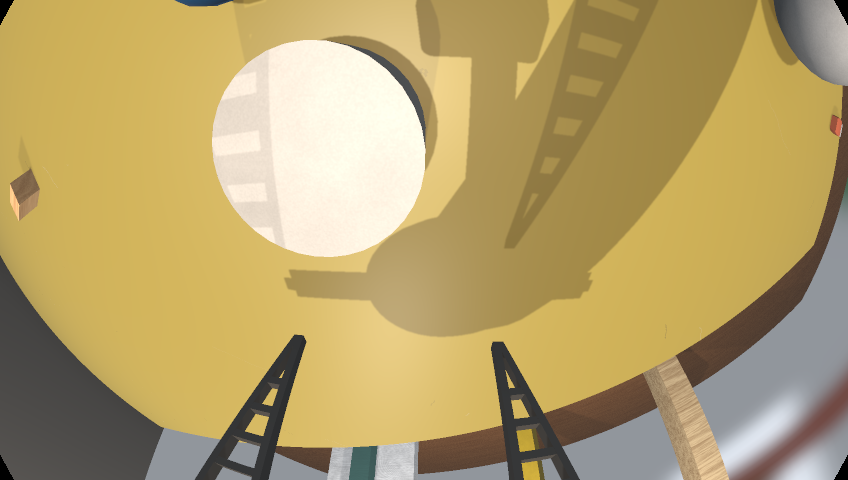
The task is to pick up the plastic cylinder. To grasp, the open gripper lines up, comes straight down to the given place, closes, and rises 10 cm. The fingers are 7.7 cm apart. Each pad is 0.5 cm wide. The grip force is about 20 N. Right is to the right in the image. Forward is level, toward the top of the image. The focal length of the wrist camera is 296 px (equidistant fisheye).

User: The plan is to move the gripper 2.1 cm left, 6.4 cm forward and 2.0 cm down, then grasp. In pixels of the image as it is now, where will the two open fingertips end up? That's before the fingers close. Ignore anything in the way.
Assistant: (235, 177) and (444, 170)

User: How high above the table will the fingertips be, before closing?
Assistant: 0.7 cm

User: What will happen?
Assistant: It's held firmly, and lifts cleanly.
